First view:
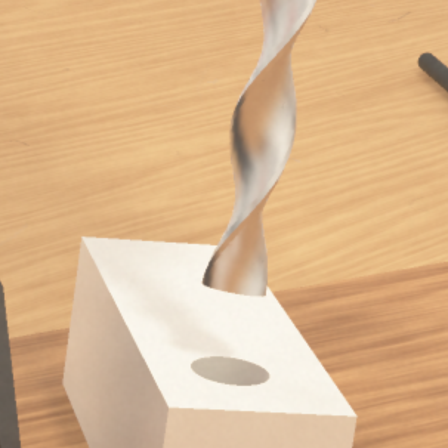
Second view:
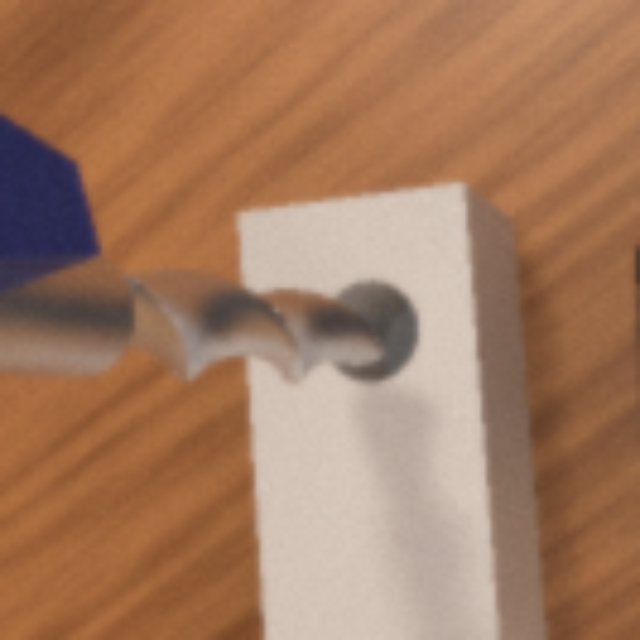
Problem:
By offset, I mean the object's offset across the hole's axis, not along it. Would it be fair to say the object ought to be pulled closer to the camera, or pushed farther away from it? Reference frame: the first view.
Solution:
pulled
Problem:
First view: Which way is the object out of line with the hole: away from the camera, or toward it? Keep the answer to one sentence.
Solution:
It is out of line away from the camera.
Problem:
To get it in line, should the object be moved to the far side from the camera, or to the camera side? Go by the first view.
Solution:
To the camera side, 2.0 mm.
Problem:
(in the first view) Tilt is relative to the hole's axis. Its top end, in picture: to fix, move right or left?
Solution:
left
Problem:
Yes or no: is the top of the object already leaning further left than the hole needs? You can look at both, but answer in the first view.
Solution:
no
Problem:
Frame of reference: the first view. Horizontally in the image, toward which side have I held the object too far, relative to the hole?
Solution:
The left.
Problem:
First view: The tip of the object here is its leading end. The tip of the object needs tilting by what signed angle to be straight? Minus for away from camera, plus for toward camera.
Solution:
-3°
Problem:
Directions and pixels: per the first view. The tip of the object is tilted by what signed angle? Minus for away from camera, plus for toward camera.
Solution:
+3°
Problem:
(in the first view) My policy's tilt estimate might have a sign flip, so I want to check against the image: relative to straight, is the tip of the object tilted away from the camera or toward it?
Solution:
The tip is tilted toward the camera.
